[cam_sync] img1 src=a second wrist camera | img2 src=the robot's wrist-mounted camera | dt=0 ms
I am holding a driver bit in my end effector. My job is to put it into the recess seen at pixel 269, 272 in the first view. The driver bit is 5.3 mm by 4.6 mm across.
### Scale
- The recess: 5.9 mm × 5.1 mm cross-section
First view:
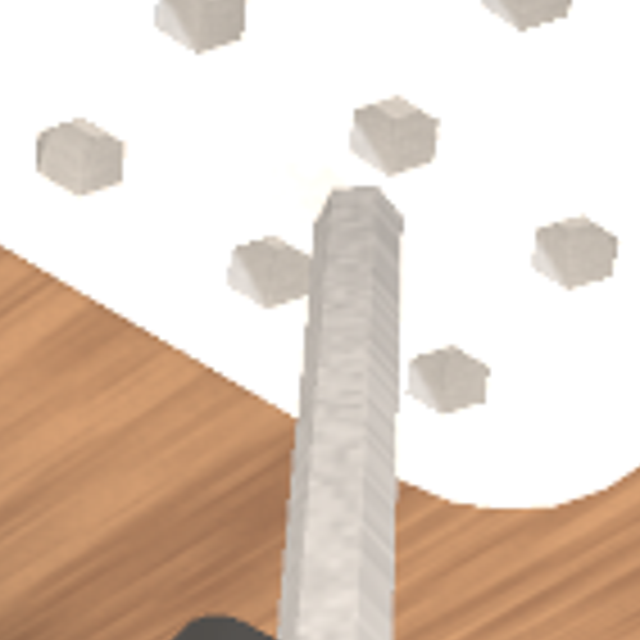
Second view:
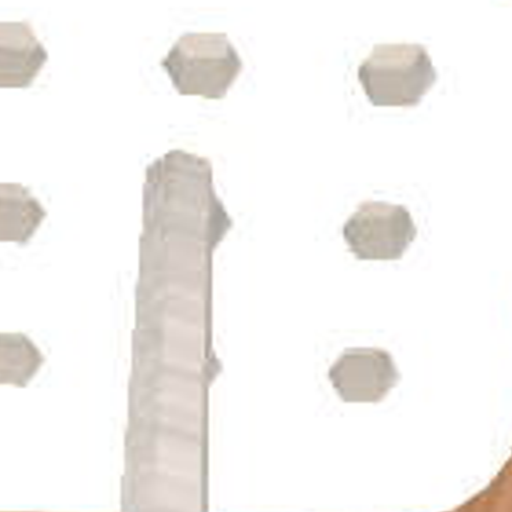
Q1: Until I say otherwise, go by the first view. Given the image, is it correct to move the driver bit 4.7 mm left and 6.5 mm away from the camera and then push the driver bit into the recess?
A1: No. Swing the driver bit's back end 2° left and 5° away from the camera, pivoting on its tip. Roll it 18° counterclockwise, as seen from its back end. Then make that move, and push it straight in.

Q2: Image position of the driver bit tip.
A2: [358, 217]

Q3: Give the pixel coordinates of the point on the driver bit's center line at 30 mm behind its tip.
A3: [339, 549]

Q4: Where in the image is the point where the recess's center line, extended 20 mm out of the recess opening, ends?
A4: [227, 498]

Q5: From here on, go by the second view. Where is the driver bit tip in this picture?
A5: [180, 176]

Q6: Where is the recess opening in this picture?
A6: [202, 65]

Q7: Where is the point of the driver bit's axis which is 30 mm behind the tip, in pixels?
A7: [165, 475]

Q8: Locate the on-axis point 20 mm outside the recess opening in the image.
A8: [197, 211]

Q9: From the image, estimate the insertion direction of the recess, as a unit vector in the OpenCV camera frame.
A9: [-0.01, -0.46, 0.89]

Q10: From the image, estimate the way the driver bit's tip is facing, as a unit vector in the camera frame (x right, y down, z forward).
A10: [-0.01, -0.54, 0.84]

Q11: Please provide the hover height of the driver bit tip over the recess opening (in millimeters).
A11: 1.8 mm

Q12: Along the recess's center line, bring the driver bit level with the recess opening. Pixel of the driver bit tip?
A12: [180, 163]

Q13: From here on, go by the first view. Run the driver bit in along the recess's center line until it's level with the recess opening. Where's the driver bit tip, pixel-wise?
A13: [361, 199]
